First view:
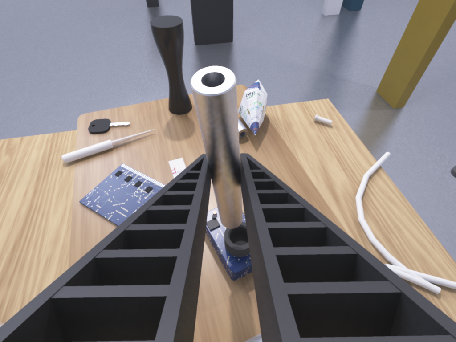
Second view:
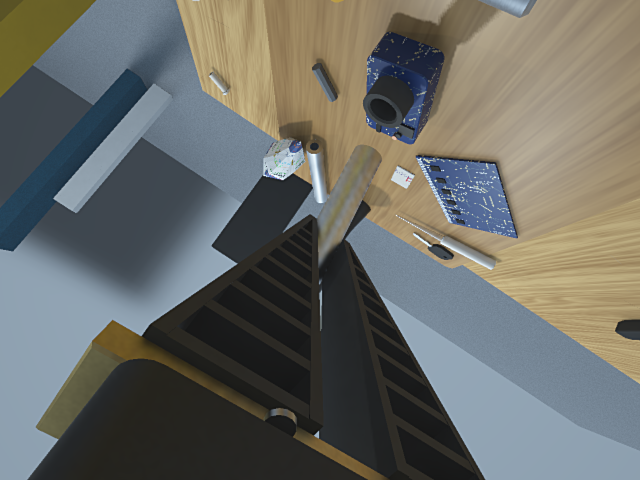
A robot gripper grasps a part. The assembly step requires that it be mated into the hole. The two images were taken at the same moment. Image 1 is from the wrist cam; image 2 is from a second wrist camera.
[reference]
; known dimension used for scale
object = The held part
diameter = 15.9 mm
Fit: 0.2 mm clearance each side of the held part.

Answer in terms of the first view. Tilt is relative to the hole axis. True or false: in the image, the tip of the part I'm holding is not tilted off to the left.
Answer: True

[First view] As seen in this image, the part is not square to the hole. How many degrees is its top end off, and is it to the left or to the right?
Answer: 3 degrees, to the left

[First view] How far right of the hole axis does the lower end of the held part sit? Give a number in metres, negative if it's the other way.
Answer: -0.0067

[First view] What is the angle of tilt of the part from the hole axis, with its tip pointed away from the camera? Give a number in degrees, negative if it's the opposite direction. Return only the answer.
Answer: 7

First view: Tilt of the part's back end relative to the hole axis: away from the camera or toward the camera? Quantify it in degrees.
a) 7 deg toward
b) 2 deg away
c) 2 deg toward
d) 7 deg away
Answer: a
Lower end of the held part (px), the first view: (231, 218)
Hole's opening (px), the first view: (239, 235)
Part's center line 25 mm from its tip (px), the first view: (229, 201)
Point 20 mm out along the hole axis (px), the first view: (240, 222)
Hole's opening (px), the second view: (382, 111)
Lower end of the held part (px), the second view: (367, 155)
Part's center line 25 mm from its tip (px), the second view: (348, 192)
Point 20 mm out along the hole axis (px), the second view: (363, 139)
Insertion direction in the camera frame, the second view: [0.53, -0.82, 0.22]
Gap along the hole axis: 0.0252 m
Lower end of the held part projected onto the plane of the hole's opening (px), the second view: (391, 119)
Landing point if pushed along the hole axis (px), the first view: (231, 235)

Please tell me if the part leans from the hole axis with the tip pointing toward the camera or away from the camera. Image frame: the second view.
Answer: Away

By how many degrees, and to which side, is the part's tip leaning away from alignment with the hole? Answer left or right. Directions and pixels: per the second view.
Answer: 5 degrees, left

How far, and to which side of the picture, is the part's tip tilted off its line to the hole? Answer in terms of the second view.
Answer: 5° to the left
